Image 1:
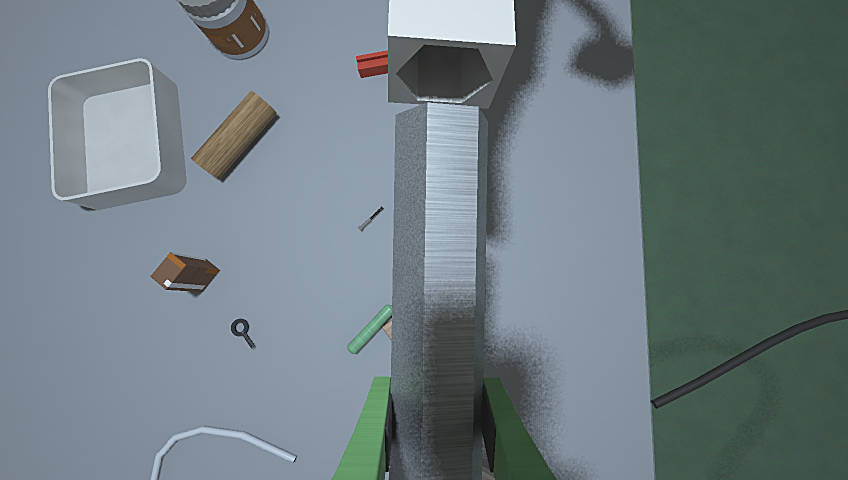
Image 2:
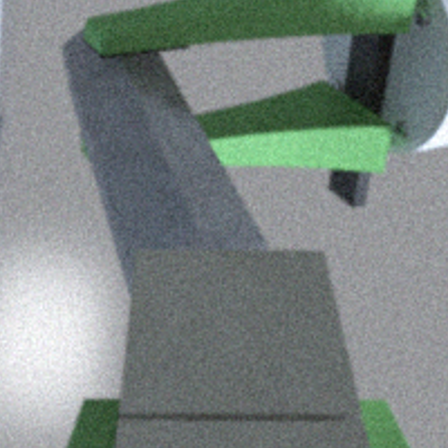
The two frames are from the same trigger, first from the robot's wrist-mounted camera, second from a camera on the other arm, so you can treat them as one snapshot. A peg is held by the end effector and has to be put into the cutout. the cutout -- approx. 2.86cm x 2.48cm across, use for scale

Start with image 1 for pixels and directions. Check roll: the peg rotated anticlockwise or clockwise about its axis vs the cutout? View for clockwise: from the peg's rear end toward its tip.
Clockwise
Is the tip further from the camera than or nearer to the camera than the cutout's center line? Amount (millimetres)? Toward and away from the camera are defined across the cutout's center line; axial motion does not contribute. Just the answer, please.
Further, 4 mm
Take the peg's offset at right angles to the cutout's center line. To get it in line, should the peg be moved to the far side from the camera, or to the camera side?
To the camera side, 4 mm.
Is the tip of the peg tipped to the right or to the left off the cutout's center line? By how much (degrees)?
Right, 1°
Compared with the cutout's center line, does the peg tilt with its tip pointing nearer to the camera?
Yes
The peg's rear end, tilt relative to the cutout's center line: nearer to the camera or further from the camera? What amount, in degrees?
Further, 14°
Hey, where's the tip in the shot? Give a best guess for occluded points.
[442, 118]
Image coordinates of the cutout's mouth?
[444, 76]
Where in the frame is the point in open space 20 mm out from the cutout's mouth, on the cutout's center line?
[444, 139]
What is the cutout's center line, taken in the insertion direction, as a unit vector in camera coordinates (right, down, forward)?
[0.02, -0.97, 0.25]
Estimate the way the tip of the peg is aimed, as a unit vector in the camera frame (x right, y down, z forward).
[0.02, -1.00, 0.00]
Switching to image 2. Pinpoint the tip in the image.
[205, 293]
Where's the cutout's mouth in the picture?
[228, 335]
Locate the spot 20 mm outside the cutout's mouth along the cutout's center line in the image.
[224, 264]
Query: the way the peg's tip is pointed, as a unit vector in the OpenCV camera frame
[0.24, 0.41, -0.88]
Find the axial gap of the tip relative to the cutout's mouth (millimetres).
11 mm
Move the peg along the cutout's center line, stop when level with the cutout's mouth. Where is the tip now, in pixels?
[206, 336]
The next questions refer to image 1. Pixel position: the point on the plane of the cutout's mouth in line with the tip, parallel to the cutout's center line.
[442, 84]
